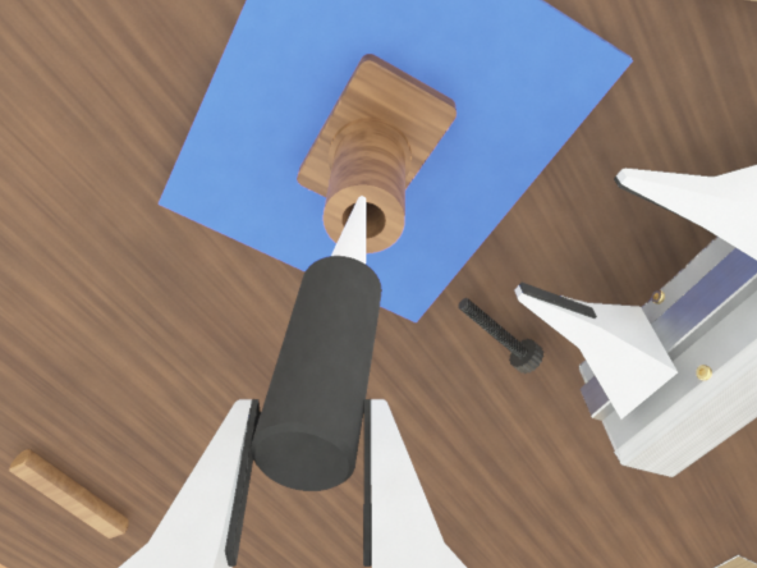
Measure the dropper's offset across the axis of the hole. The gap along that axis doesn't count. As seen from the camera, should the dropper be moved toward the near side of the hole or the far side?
far

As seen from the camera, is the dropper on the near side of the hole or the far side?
near

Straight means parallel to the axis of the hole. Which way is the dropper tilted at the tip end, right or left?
Right
